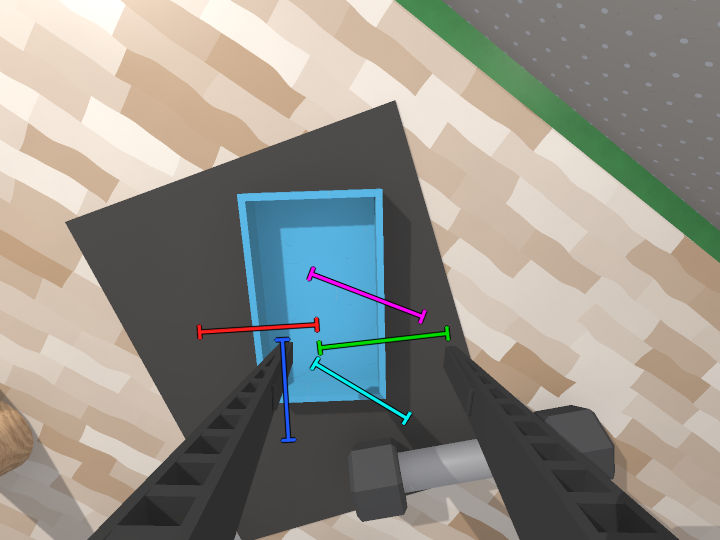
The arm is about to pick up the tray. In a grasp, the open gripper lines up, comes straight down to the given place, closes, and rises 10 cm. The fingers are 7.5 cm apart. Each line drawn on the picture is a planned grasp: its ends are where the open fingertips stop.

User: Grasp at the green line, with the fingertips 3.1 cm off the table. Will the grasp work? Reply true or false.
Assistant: false
